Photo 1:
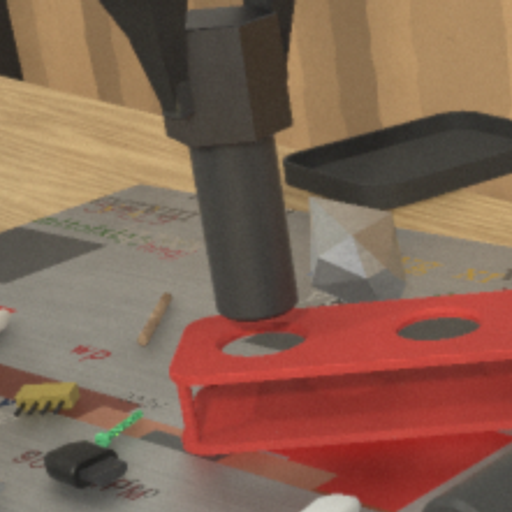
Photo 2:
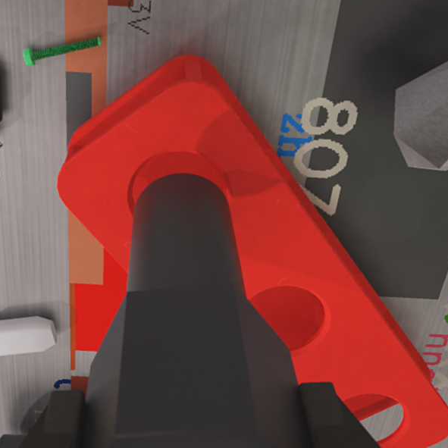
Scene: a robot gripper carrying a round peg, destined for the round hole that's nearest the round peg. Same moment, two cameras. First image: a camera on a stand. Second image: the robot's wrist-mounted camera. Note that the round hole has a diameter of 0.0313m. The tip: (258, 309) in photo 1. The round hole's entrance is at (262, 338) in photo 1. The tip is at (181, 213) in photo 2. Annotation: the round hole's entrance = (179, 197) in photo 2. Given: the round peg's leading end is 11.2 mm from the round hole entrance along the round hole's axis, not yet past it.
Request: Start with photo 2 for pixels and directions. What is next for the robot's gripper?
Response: It's lined up and straight, so guide it straight in.
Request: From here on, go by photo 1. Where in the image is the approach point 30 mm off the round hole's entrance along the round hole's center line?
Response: (250, 259)
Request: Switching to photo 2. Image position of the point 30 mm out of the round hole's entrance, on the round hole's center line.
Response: (181, 245)
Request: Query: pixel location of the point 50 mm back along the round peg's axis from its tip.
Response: (186, 314)
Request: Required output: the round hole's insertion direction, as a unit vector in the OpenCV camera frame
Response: [0.03, -0.50, 0.87]
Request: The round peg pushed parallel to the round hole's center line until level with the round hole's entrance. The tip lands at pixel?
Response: (180, 197)
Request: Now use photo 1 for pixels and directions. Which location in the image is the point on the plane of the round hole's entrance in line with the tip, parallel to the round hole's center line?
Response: (263, 338)
